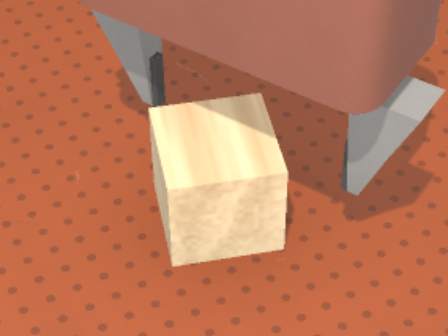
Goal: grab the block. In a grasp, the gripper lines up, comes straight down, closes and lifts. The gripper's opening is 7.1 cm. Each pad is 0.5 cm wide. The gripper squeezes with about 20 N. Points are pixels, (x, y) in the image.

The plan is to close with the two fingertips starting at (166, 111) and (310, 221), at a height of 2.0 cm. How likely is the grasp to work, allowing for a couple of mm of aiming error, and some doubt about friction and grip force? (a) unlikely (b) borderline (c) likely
b
